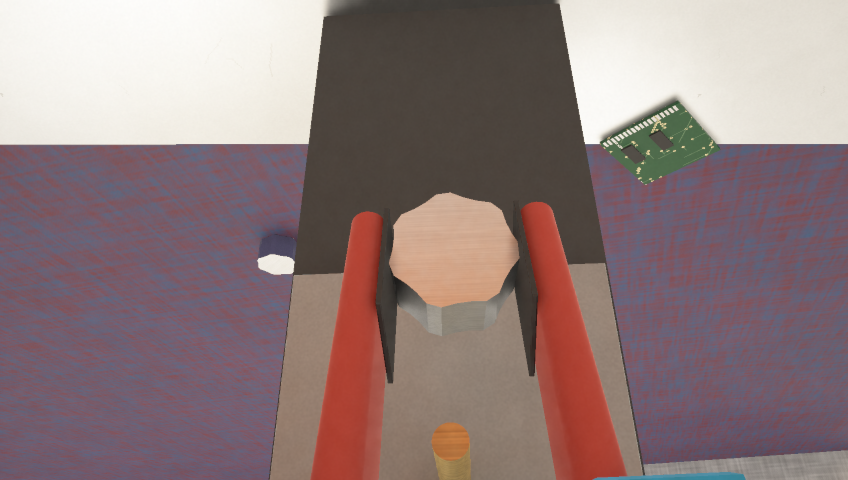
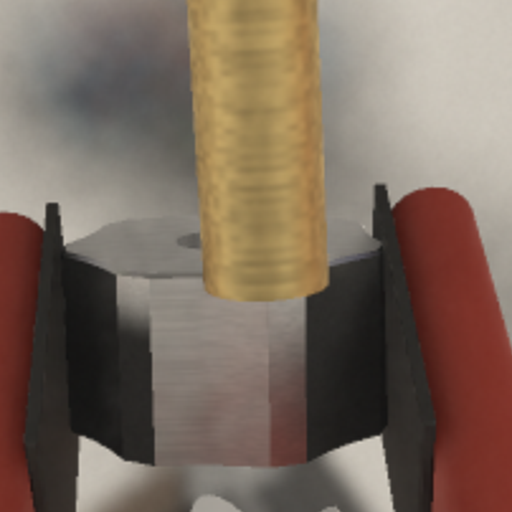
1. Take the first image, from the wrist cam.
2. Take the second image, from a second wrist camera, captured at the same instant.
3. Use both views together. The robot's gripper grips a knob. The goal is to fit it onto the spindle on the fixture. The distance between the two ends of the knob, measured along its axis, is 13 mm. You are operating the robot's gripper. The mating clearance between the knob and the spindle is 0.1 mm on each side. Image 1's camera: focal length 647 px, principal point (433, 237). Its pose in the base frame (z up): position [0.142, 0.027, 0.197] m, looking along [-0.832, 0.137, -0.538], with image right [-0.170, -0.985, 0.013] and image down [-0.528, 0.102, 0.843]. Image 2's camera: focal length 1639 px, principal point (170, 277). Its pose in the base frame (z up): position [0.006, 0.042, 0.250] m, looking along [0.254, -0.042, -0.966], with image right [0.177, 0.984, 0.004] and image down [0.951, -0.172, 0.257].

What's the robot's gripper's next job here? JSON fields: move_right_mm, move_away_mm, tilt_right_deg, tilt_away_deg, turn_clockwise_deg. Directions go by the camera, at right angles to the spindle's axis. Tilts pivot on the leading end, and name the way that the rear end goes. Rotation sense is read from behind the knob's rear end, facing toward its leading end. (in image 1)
{"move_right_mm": -2.9, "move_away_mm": -29.0, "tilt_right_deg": -2, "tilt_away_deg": 2, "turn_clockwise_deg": 0}
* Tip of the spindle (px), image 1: (450, 441)
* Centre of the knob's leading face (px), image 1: (453, 281)
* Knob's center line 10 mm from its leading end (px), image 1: (453, 256)
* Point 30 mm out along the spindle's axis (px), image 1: (443, 380)
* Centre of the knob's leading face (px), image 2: (224, 240)
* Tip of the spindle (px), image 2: (266, 284)
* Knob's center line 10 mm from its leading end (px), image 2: (227, 375)
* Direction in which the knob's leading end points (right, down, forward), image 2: [-0.03, -0.97, -0.22]
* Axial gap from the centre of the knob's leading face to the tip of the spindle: 4.5 mm
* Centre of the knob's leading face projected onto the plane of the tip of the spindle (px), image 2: (220, 177)
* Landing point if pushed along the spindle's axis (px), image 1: (453, 292)
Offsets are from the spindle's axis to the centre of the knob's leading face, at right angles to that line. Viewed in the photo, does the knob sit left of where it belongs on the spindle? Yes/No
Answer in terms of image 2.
Yes
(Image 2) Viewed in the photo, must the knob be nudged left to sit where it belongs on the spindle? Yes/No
No
